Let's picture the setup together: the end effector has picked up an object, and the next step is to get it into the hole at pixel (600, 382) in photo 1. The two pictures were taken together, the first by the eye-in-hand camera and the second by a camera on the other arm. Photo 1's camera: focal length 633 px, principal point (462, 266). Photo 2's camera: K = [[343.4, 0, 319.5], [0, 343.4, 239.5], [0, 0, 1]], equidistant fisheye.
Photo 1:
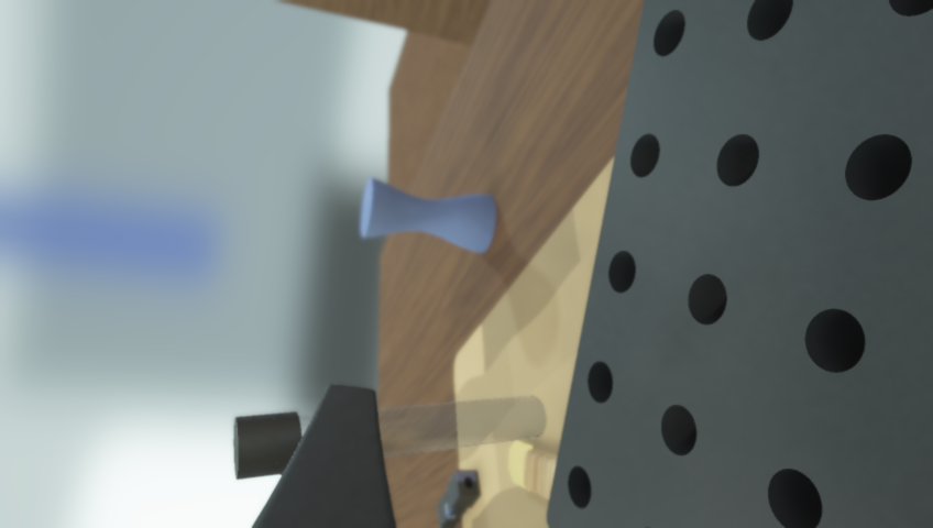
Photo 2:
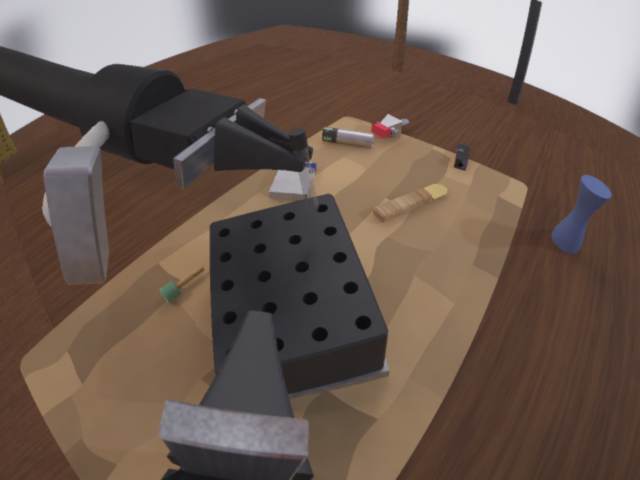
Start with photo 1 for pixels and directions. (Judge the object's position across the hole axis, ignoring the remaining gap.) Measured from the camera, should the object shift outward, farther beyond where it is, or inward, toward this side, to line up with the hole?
Outward

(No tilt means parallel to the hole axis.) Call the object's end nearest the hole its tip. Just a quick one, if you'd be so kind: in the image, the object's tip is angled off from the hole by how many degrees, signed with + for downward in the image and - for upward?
-5°

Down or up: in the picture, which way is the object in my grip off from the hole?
down
